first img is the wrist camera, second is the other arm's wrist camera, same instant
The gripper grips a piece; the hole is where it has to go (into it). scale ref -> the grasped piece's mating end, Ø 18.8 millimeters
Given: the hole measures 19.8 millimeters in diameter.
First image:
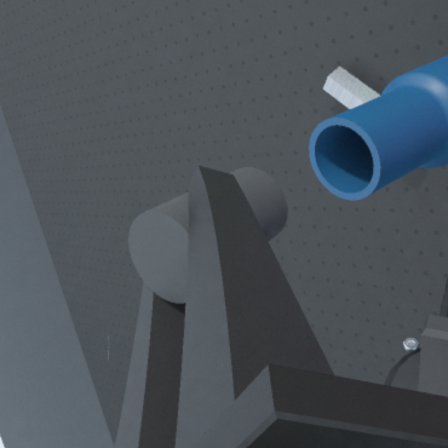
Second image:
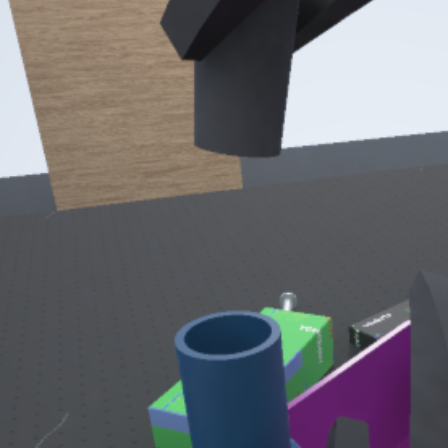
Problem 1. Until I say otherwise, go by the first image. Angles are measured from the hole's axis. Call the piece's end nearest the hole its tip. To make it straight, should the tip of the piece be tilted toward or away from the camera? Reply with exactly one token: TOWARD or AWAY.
TOWARD

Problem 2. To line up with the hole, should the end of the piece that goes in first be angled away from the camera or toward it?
toward

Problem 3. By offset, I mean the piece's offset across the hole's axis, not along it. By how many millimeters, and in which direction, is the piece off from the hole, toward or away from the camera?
7.4 mm toward the camera
